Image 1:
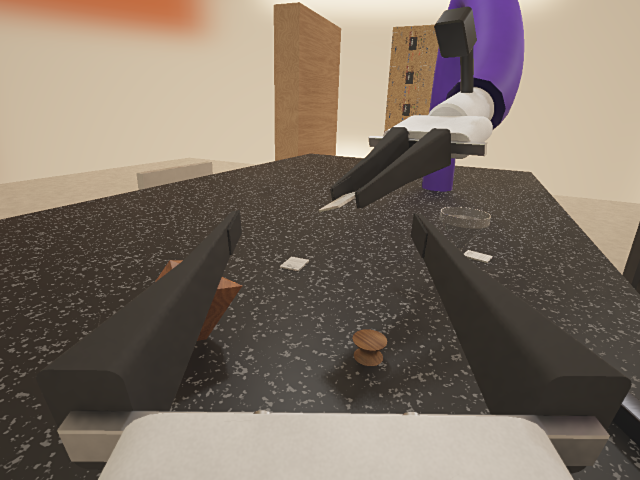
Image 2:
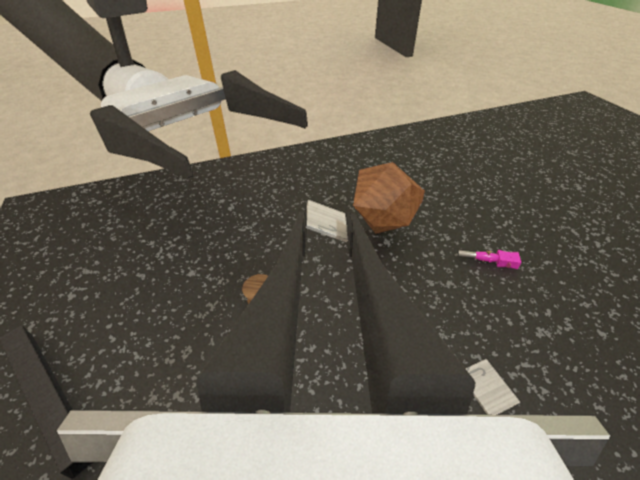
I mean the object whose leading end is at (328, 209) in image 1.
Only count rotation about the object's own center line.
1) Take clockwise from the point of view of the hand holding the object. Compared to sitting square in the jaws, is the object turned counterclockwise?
No

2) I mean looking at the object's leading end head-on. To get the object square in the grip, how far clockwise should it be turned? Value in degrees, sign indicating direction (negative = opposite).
21

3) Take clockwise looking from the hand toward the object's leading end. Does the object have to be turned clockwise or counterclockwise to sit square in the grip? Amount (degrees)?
21° counterclockwise

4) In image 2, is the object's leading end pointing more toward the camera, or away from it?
Away

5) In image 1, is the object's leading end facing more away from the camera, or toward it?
Toward
